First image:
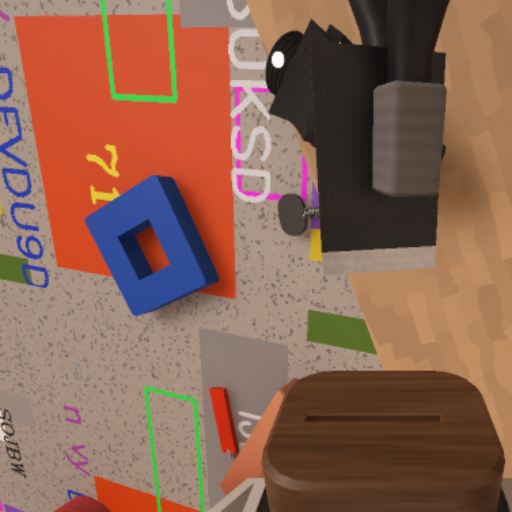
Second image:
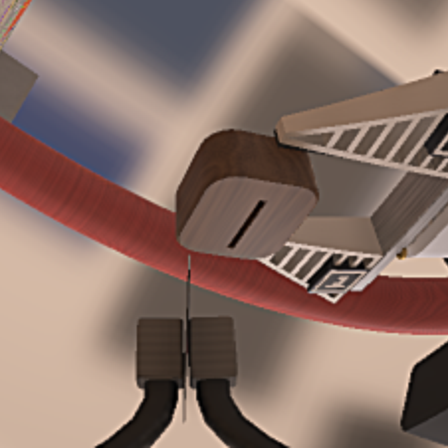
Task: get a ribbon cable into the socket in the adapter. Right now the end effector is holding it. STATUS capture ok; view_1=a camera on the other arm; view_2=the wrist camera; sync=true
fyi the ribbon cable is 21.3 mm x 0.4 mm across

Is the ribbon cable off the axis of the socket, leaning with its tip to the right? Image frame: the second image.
yes
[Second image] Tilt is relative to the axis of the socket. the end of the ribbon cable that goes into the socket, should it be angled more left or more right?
left
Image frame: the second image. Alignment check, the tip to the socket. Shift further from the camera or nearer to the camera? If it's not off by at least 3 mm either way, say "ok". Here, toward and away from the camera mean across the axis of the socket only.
further
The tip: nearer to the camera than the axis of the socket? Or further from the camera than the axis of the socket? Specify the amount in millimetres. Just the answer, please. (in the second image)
7.6 mm nearer
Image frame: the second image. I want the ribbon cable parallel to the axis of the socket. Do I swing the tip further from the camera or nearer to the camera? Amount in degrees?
1.3 degrees nearer
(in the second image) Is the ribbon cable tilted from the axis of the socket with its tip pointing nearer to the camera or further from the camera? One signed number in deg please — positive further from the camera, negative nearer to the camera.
+1.3
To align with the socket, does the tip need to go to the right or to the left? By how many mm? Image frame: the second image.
15.0 mm right
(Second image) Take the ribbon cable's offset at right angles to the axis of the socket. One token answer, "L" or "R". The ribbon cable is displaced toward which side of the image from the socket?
L
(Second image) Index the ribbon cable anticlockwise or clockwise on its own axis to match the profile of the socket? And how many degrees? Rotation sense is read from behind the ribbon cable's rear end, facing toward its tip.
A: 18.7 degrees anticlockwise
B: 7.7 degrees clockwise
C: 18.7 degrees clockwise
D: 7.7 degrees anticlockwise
C
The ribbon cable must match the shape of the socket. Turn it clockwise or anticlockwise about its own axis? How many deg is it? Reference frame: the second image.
18.7 degrees clockwise
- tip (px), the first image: (381, 271)
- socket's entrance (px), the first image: (374, 417)
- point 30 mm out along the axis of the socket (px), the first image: (371, 235)
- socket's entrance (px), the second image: (245, 225)
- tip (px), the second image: (189, 279)
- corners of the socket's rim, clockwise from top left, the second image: (259, 201), (265, 202), (233, 248), (227, 247)
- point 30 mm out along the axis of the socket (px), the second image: (256, 323)
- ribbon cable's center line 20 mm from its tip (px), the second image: (186, 353)
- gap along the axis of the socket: 20.3 mm
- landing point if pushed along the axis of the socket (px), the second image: (188, 213)
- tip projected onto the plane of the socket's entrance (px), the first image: (381, 368)
